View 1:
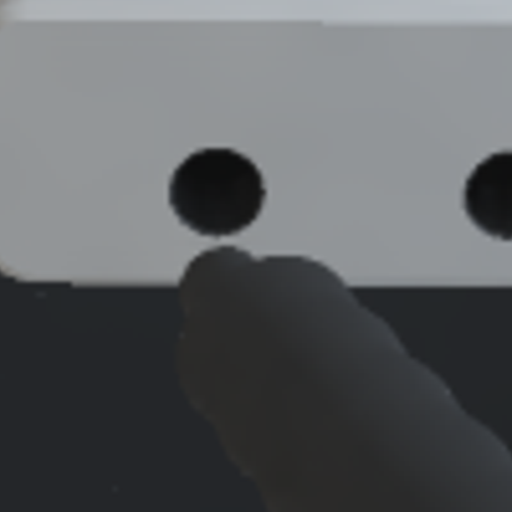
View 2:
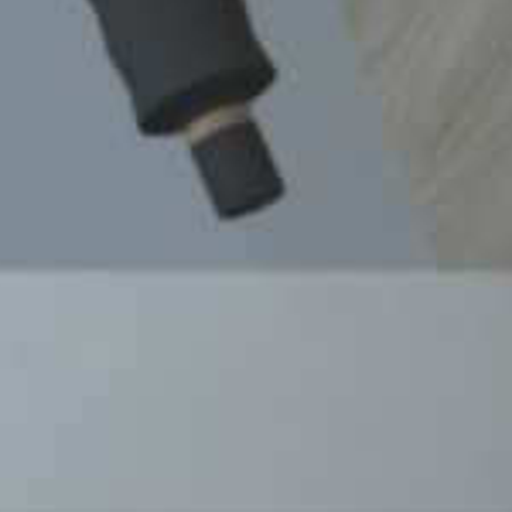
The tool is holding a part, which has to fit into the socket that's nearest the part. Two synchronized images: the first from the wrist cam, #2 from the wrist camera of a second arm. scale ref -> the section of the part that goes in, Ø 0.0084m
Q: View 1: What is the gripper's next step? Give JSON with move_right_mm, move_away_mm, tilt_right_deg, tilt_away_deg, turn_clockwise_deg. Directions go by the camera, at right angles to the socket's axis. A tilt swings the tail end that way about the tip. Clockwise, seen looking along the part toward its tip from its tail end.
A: {"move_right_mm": -0.2, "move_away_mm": -3.9, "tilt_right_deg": -20, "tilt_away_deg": 0, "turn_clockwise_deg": 0}
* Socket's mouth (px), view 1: [216, 192]
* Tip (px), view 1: [218, 284]
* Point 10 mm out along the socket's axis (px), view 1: [216, 232]
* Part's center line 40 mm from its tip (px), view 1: [392, 491]
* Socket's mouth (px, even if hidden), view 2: [269, 313]
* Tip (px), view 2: [252, 205]
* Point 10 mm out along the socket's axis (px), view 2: [263, 225]
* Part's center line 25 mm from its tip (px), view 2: [171, 17]
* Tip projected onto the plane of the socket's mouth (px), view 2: [260, 321]
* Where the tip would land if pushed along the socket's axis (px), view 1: [218, 228]
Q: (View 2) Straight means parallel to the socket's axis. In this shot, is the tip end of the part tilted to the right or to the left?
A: It's tilted to the right.
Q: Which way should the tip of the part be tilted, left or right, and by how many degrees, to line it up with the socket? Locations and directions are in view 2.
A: Left, 19 degrees
